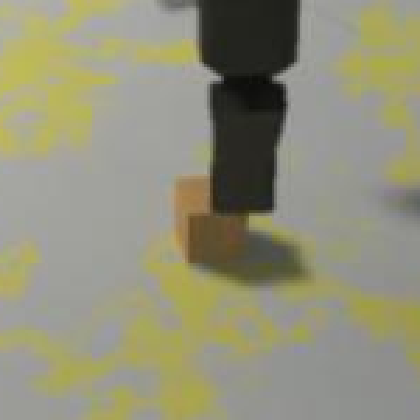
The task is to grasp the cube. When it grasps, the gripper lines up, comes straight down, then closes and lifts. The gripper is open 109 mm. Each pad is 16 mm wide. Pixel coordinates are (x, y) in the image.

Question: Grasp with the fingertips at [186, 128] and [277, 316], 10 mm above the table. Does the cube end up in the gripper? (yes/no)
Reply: yes
